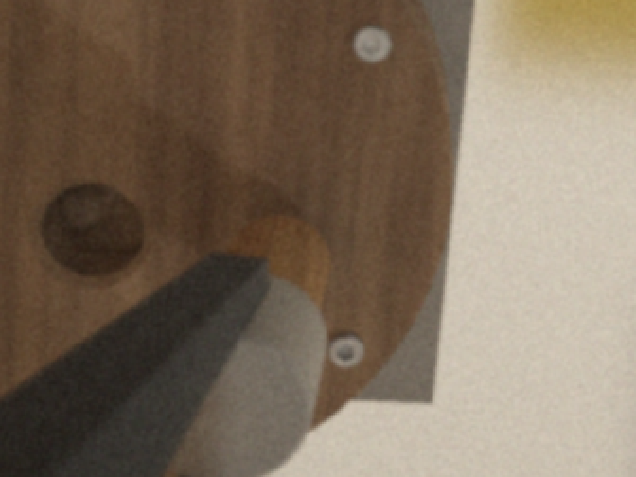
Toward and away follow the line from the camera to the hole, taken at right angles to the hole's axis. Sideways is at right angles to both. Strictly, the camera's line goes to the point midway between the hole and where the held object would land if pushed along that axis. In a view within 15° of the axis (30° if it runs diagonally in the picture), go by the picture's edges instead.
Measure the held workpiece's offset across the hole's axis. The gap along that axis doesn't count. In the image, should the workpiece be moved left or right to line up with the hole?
Left
